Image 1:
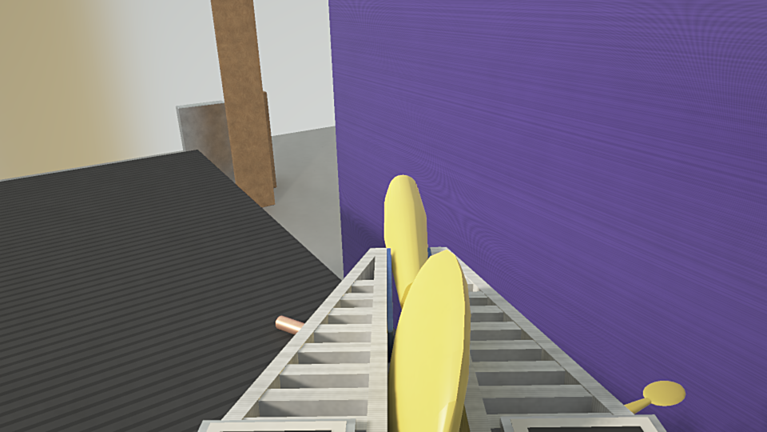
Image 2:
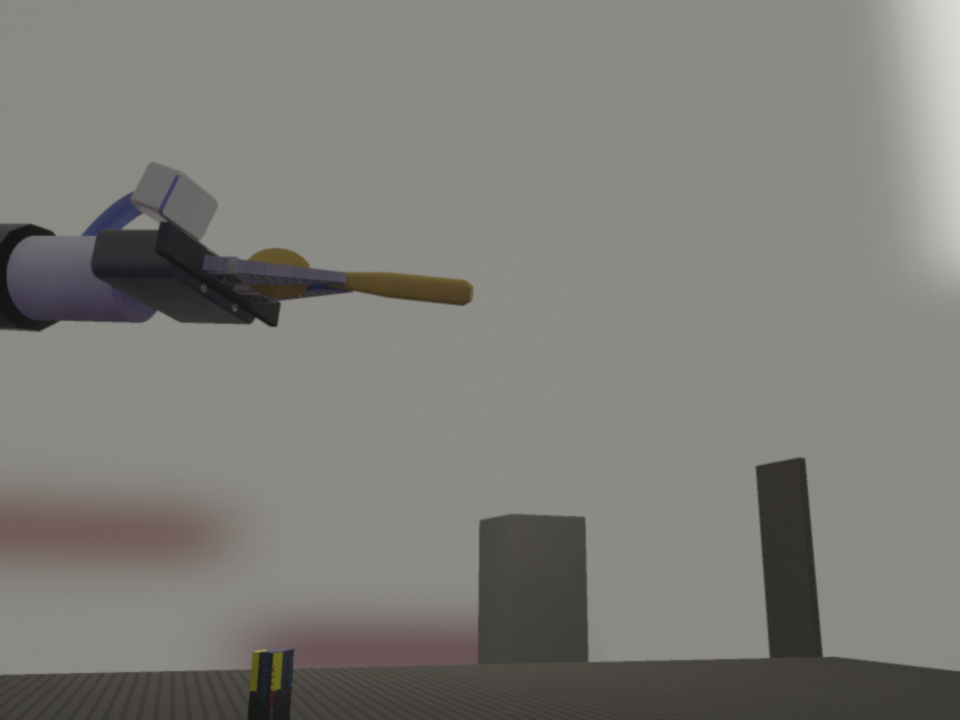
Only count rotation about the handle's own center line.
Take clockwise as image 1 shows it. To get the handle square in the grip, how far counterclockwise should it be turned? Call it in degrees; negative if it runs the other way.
18.5
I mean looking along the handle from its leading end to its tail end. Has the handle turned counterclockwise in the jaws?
Yes
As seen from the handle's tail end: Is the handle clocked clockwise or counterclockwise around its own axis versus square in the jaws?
Clockwise
